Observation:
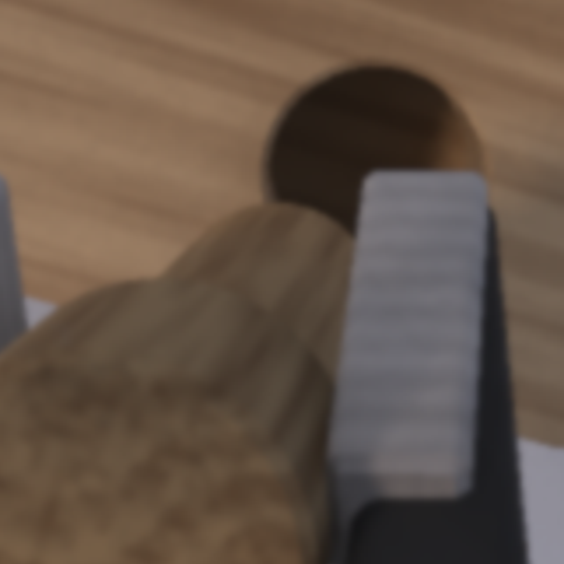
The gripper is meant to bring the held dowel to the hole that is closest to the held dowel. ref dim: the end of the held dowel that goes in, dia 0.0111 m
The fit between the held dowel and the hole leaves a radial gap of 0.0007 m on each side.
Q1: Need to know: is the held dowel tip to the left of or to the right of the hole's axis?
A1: Left
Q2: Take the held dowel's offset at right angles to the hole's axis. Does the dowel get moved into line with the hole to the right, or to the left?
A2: right
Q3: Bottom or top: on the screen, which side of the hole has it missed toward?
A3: bottom
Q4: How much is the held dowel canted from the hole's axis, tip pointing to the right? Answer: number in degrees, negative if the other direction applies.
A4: +7
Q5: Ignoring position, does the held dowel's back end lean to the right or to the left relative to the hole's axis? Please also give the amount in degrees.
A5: 7 deg left
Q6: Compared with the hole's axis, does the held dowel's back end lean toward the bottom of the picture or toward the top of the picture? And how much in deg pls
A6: 1 deg down
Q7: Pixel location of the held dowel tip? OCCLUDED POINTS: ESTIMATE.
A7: [277, 303]
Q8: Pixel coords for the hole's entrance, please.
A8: [377, 175]
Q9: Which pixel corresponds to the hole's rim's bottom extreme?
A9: [378, 282]
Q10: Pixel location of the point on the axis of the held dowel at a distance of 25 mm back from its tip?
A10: [213, 395]
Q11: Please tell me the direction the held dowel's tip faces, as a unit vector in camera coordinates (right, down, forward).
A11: [0.02, -0.19, 0.98]
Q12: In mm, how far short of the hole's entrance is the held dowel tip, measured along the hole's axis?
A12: Can't tell exactly from nearly end-on: about 0 to 10 mm. A side view would settle it.
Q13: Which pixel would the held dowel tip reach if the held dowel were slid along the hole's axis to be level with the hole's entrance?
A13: [276, 285]
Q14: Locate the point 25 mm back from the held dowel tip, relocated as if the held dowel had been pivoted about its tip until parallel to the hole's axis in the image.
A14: [281, 382]
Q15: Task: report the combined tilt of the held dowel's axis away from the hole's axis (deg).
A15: 7
